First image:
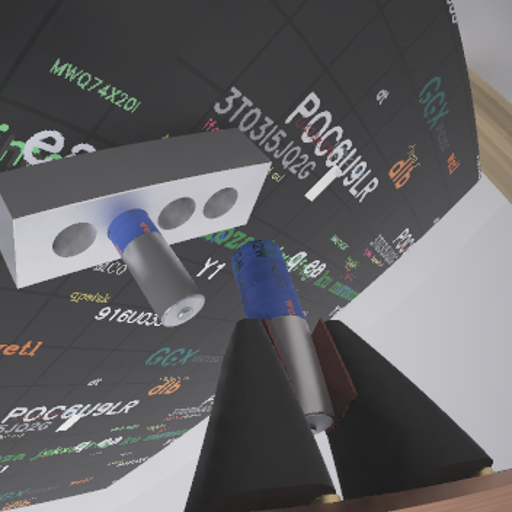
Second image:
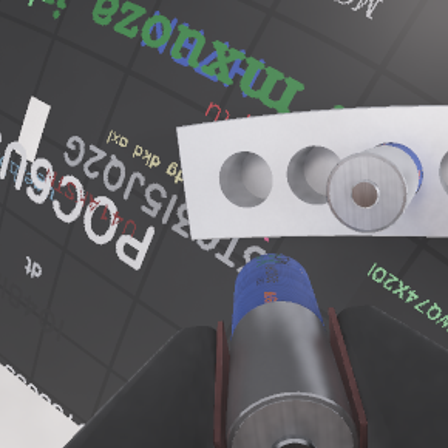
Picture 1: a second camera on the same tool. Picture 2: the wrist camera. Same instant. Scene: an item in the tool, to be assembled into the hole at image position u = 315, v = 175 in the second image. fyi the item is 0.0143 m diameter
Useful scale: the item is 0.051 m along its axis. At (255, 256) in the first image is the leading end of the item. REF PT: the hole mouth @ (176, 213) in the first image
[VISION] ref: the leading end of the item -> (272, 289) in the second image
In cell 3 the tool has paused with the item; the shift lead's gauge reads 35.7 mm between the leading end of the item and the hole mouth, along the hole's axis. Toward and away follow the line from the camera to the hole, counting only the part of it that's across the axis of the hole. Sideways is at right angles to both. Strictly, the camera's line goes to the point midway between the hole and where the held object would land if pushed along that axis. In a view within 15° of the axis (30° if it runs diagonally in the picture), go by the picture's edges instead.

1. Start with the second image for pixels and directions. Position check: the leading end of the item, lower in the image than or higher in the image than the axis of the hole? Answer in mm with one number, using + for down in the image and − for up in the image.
17.4

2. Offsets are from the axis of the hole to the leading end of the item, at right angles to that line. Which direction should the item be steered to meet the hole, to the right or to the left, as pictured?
It should be steered to the left.

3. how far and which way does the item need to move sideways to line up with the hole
1.5 mm left
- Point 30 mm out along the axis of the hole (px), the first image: (225, 281)
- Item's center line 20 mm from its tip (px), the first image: (275, 316)
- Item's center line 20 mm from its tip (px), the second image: (278, 332)
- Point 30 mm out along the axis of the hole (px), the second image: (274, 192)
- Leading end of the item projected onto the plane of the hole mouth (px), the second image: (320, 244)
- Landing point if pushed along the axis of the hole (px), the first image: (188, 173)

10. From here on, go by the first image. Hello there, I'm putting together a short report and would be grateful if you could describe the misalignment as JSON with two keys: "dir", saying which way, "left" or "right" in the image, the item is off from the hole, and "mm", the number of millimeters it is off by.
{"dir": "right", "mm": 11.2}

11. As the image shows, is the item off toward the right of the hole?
Yes

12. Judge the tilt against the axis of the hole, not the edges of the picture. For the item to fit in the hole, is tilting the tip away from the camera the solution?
No
